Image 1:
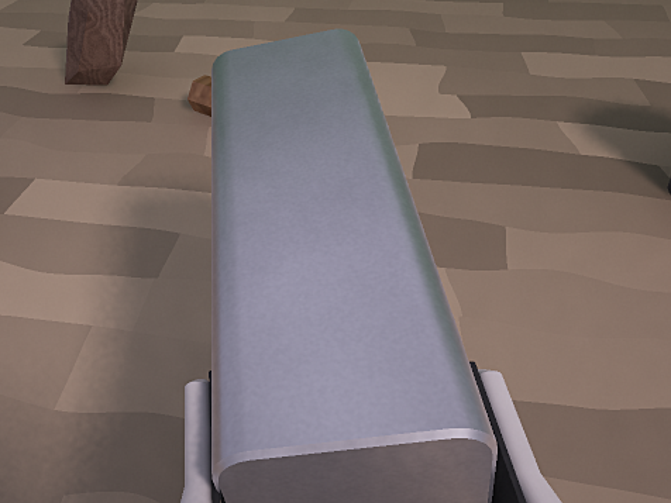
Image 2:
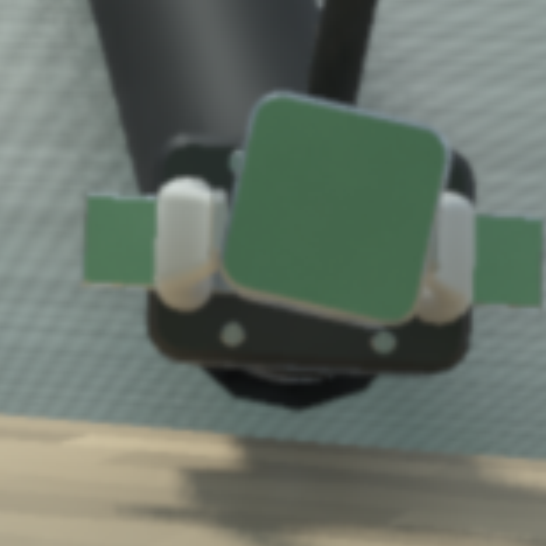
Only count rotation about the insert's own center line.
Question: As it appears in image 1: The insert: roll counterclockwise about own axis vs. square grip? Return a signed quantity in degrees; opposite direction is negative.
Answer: 10
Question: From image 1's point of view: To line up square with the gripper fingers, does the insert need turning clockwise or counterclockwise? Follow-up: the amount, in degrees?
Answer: Clockwise, 10°
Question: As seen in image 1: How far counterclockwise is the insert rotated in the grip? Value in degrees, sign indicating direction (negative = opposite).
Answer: 10
